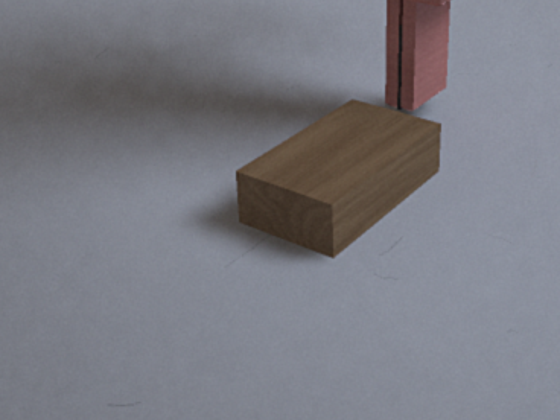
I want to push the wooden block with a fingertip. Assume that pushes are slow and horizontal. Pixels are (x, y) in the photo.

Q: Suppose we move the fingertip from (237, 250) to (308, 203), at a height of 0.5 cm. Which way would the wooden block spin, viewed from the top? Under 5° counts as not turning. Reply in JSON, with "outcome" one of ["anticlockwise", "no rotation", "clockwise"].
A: {"outcome": "no rotation"}
